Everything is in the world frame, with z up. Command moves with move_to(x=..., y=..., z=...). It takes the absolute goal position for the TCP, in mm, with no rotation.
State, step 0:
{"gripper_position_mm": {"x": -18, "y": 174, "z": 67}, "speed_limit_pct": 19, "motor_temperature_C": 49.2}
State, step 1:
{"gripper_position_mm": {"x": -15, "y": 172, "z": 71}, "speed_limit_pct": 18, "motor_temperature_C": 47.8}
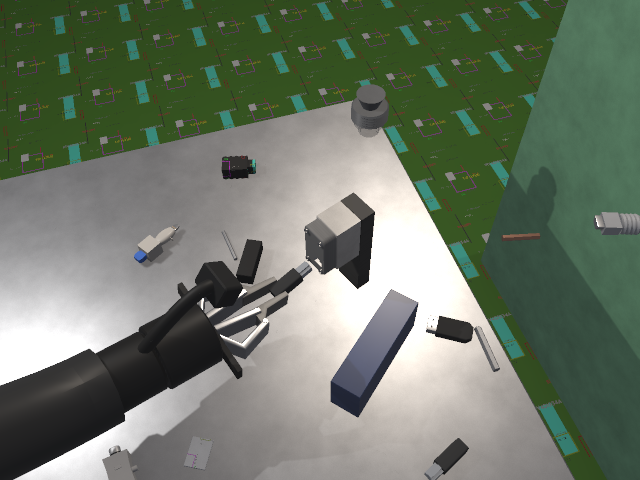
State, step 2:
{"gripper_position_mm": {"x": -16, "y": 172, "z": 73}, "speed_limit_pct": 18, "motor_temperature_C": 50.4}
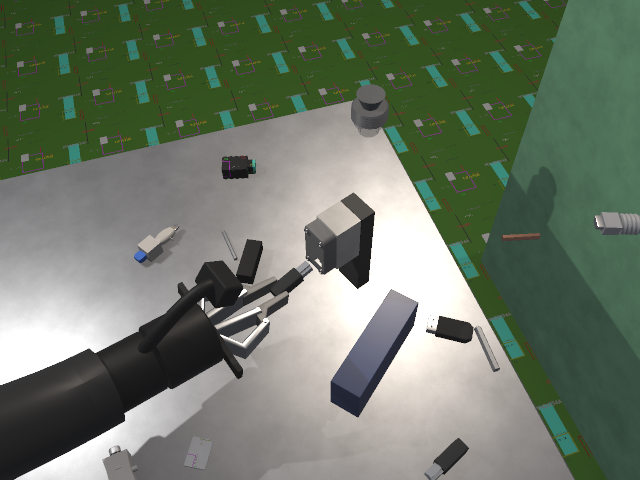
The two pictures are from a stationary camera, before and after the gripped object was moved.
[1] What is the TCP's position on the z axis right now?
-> 73

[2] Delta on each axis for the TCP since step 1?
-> {"x": -1, "y": 0, "z": 2}

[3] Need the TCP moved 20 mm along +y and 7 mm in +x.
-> move_to(x=-9, y=192, z=73)

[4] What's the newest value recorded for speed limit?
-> 18%
